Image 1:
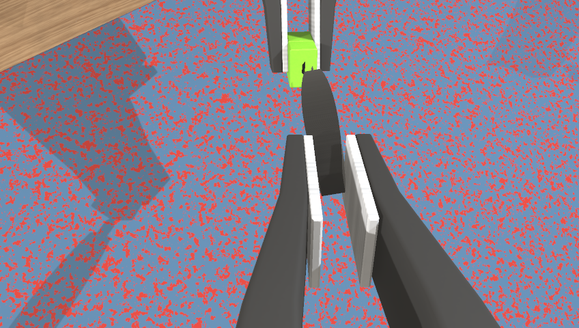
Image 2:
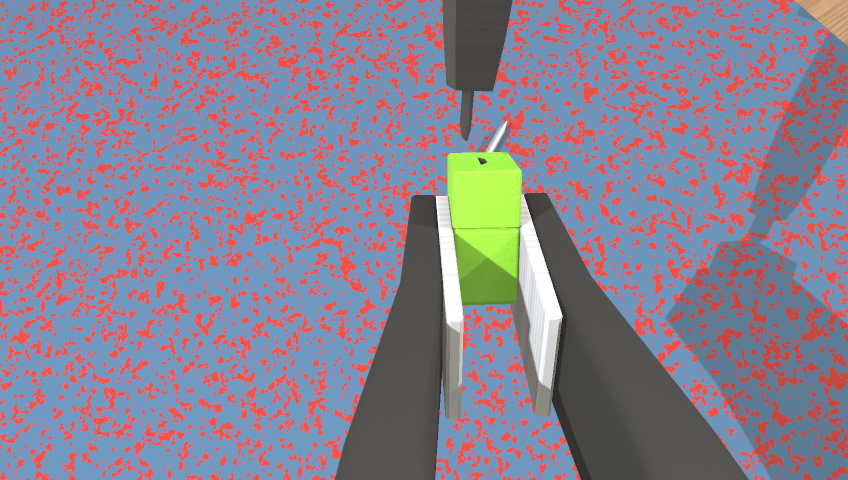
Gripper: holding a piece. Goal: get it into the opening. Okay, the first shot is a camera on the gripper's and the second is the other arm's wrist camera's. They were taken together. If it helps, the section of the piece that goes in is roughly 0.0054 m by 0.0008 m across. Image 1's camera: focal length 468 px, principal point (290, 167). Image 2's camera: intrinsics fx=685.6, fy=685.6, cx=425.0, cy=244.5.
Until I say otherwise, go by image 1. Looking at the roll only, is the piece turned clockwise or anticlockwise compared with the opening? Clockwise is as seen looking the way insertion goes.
anticlockwise
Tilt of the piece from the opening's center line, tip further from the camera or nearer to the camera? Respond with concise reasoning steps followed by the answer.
If it were straight, the piece would be seen about 23° from end-on
It's seen about 21° from end-on
Its tail end leans 23 - 21 = 2° nearer to the camera, so its tip points further from the camera
Answer: further
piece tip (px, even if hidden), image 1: (312, 70)
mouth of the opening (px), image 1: (303, 68)
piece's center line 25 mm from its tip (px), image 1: (316, 94)
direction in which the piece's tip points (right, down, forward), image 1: [-0.02, -0.53, 0.85]
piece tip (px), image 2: (465, 139)
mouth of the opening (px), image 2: (482, 160)
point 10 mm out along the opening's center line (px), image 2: (483, 102)
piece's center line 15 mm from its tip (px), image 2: (472, 48)
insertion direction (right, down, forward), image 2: [0.01, 0.95, 0.31]
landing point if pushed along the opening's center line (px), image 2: (464, 162)
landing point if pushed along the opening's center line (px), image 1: (311, 66)
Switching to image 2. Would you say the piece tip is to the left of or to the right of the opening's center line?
left
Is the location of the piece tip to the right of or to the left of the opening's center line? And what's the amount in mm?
3.1 mm left
